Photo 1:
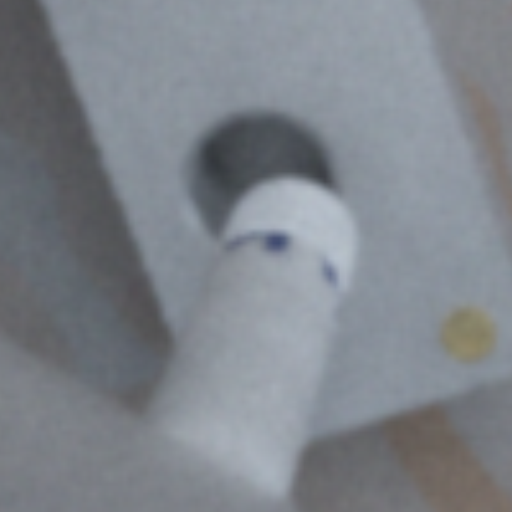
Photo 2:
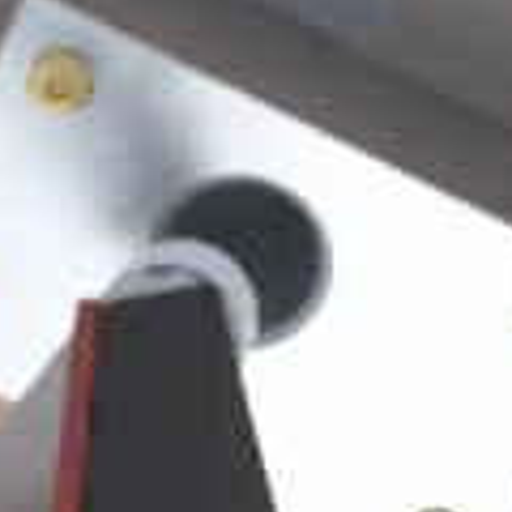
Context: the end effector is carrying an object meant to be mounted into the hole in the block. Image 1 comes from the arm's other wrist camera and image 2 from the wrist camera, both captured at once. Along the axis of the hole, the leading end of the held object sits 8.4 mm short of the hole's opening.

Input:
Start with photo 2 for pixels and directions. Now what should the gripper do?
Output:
Tilt the object's back end 4° right and 10° away from the camera, pivoting on its leading end. Move the object 4 mm right and 1 mm toward the camera. Then push it straight in.
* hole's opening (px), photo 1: (259, 189)
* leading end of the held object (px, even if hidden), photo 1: (293, 236)
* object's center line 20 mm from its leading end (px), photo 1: (256, 340)
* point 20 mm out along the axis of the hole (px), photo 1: (241, 247)
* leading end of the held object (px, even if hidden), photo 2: (182, 313)
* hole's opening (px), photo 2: (239, 263)
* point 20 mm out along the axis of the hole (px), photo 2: (229, 365)
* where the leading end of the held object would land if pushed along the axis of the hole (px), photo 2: (189, 273)
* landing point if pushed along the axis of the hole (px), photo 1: (298, 212)
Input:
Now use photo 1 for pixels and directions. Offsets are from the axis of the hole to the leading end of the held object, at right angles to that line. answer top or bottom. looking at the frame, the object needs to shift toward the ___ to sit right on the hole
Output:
top
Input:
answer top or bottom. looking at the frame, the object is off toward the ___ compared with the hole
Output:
bottom
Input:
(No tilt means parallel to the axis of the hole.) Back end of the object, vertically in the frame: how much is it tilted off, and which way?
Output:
9°, down
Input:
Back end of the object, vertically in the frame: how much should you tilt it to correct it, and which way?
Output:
9°, up
